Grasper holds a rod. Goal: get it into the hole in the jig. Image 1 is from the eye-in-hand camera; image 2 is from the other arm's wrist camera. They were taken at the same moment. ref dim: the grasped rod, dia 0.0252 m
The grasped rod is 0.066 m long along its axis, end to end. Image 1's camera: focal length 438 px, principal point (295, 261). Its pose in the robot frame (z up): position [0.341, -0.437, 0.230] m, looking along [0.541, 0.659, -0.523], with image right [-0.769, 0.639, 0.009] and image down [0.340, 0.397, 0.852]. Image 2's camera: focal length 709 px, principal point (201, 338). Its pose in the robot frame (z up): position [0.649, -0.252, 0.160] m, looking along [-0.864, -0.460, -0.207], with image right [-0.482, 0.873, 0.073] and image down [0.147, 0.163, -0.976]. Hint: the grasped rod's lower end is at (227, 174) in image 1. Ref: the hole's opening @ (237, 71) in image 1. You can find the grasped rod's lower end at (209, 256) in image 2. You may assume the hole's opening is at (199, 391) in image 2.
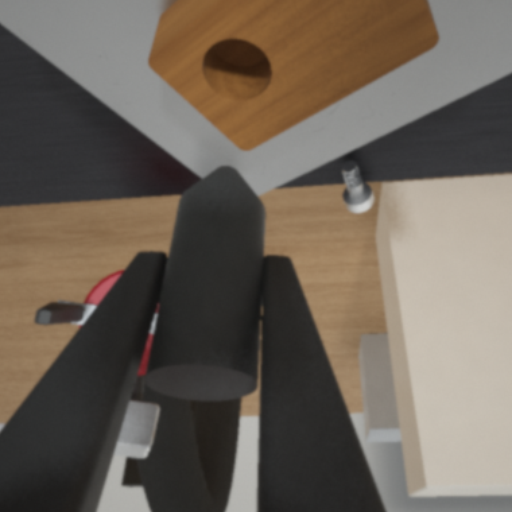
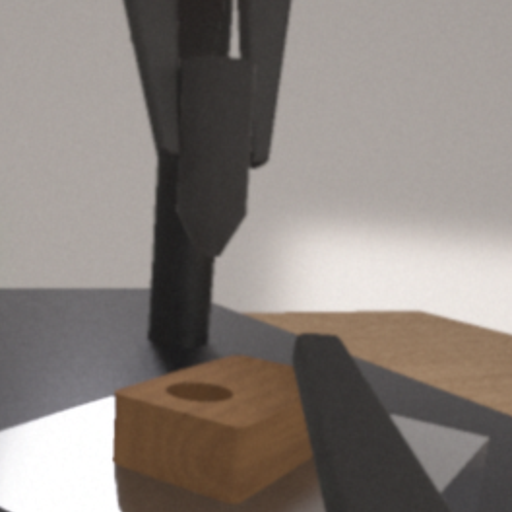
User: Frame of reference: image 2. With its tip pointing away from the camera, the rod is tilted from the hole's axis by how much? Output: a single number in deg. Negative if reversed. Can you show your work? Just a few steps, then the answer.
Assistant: If it were straight, the rod would be seen about 85° from end-on
It's seen about 87° from end-on
Its rear end leans 87 - 85 = 2° further from the camera, so its tip points nearer to the camera
Final answer: -2
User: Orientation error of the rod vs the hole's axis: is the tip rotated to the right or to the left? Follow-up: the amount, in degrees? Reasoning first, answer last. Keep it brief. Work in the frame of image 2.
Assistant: Tip at (209, 256)
50 mm back along its center line: (216, 112)
If it were straight, that would be at (220, 111)
The difference has a component of 3.2 px to the left
At about 2.87 px/mm, that's 3.2 / 2.87 = 1.1 mm
Its rear end leans asin(1.1 / 50) = 1° that way, so its tip points to the right
Final answer: Right, 1°
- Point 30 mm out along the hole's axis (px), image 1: (231, 127)
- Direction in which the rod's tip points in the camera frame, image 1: [0.00, -0.83, 0.56]
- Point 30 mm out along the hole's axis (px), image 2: (205, 313)
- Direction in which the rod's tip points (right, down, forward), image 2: [-0.05, 0.98, 0.17]
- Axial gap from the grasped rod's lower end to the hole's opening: 51.0 mm
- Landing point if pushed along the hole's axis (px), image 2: (199, 391)
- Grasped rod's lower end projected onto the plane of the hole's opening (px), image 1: (236, 71)
